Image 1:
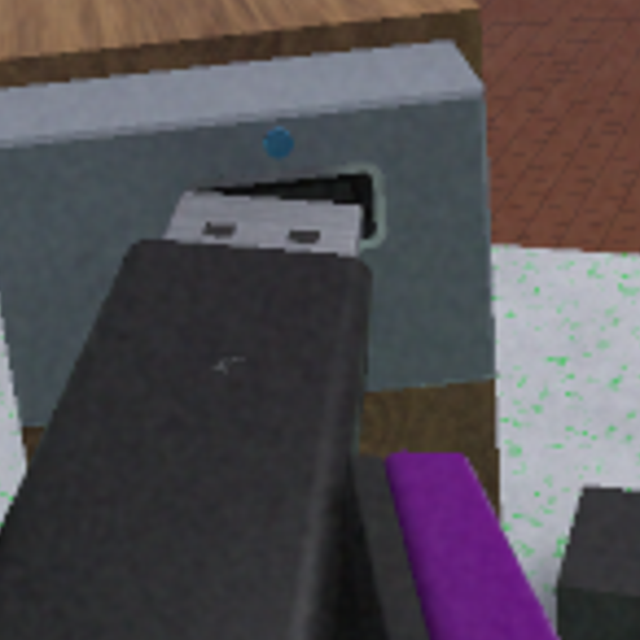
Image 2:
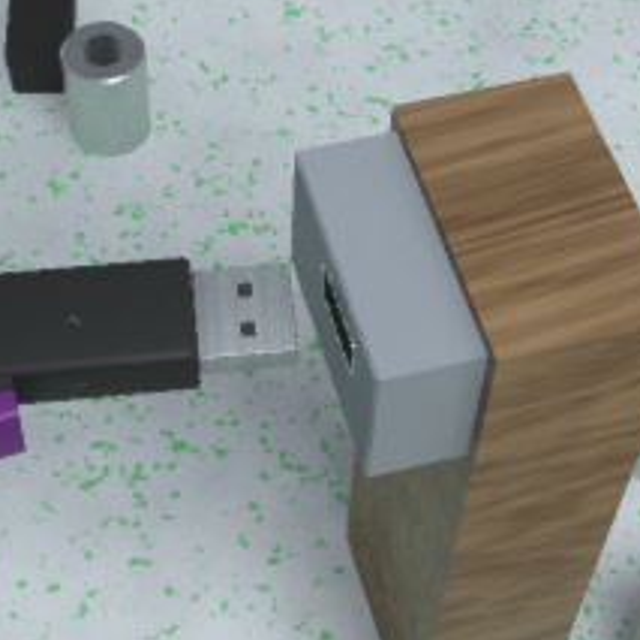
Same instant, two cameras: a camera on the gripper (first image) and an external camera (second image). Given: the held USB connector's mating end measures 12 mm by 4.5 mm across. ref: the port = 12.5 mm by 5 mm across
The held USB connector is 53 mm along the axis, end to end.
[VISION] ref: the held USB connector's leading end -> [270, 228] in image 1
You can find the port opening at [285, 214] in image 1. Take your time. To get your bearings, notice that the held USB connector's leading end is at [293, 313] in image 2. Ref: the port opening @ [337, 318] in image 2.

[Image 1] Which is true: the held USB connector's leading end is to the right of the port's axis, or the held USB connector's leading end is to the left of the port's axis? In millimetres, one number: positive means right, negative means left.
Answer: -1.2

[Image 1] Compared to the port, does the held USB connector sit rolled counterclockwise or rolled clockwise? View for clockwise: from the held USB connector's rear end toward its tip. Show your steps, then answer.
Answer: Across its tip, its midline runs from [180, 220] to [361, 235]
Matched to the port, that would run from [181, 231] to [361, 224]
So it's rolled about 7° clockwise
Answer: clockwise

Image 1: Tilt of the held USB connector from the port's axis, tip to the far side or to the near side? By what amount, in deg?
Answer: 2° to the near side

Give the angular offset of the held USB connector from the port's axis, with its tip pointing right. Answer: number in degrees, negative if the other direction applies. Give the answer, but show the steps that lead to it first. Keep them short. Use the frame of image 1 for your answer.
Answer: Tip at [270, 228]
30 mm back along its center line: [200, 486]
If it were straight, that would be at [308, 456]
The difference has a component of 112.8 px left
At about 20.83 px/mm, that's 112.8 / 20.83 = 5.4 mm
Its rear end leans asin(5.4 / 30) = 10° that way, so its tip points right
Answer: 10

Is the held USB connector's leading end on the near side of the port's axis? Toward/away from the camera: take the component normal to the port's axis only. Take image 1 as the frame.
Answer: yes

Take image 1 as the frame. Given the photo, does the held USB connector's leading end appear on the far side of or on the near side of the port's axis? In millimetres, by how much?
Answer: 1.3 mm to the near side
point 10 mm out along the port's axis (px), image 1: [296, 270]
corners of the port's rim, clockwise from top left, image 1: [191, 190], [372, 171], [377, 238], [199, 256]
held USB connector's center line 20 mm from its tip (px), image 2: [129, 328]
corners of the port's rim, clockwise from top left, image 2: [324, 266], [353, 348], [351, 371], [322, 290]
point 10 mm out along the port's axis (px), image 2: [258, 335]
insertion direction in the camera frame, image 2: [0.96, -0.21, 0.20]
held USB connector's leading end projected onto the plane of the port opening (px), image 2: [335, 304]
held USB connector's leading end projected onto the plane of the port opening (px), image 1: [265, 200]

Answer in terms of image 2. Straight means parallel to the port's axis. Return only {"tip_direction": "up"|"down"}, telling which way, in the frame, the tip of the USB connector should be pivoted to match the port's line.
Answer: {"tip_direction": "up"}

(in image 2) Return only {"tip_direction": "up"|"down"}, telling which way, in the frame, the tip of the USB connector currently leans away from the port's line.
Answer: {"tip_direction": "down"}
